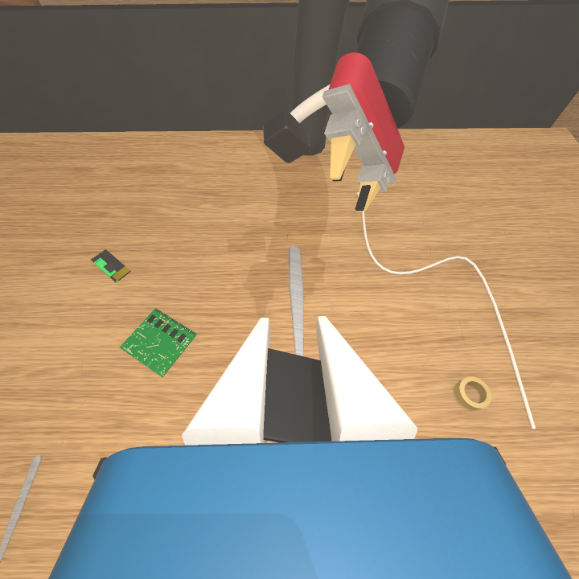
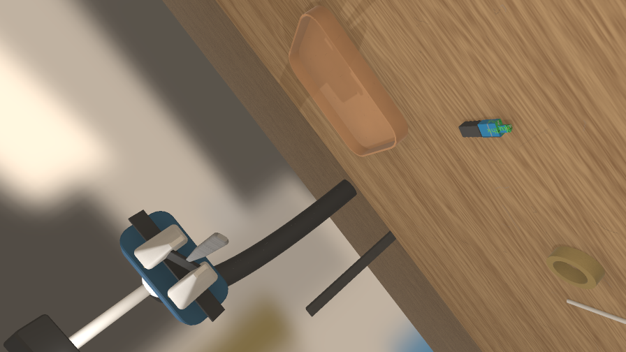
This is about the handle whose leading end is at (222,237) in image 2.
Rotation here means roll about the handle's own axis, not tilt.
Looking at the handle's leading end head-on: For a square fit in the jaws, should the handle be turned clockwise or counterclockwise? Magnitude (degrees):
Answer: Clockwise, 20°

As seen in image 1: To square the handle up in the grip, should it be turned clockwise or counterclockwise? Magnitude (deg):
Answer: Counterclockwise, 20°

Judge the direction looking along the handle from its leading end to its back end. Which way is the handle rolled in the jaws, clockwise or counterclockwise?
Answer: Counterclockwise

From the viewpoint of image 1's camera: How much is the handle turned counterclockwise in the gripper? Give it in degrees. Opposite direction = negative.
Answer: -20
